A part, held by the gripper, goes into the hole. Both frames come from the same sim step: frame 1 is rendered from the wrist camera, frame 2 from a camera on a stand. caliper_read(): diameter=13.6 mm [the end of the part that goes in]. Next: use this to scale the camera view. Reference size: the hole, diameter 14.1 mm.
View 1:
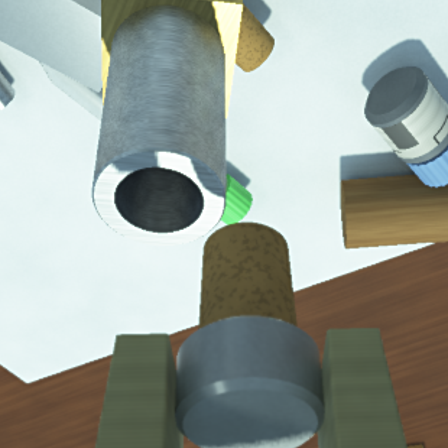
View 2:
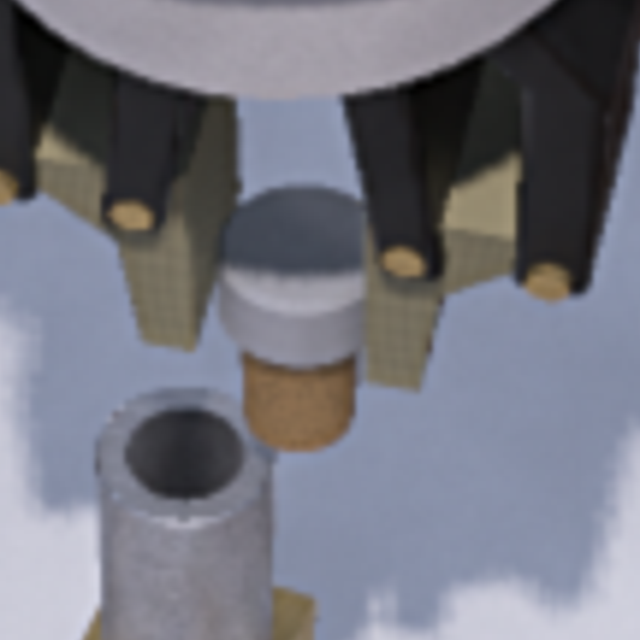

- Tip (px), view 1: (245, 252)
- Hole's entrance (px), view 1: (159, 201)
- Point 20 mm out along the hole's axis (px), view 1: (153, 300)
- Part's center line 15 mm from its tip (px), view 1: (248, 333)
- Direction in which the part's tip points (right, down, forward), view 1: [-0.03, -0.81, 0.58]
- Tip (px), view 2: (299, 409)
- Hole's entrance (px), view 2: (185, 453)
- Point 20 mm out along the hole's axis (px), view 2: (183, 345)
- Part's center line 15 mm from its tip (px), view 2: (300, 326)
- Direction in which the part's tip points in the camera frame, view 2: [0.07, 0.59, 0.81]
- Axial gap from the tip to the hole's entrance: 11.6 mm
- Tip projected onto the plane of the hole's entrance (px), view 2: (297, 471)
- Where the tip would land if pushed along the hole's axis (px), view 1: (244, 197)

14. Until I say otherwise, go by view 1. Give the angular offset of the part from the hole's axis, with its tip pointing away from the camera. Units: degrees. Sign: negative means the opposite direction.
0.0

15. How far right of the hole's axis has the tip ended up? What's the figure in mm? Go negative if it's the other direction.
13.3

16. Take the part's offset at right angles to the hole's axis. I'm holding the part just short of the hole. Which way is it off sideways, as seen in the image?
Right.

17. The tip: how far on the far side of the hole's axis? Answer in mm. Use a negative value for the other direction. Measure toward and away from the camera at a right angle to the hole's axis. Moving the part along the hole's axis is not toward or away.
-1.5

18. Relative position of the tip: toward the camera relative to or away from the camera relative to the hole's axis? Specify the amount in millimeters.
1.5 mm toward
